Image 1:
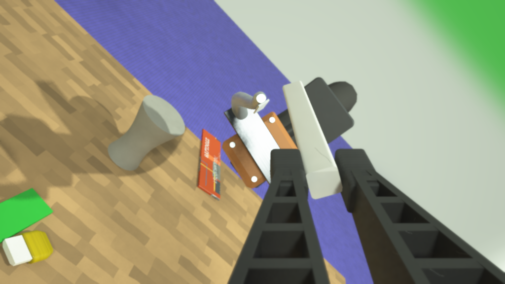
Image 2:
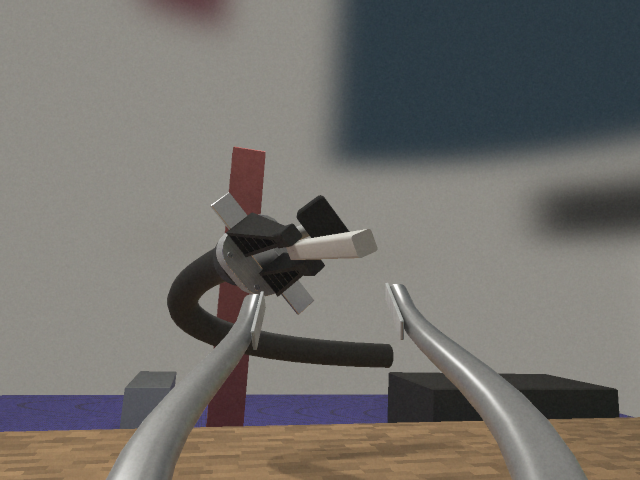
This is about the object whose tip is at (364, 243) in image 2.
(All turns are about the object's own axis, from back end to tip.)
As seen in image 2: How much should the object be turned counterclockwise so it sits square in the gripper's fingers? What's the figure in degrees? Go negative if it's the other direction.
18
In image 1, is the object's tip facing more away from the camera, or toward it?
Away
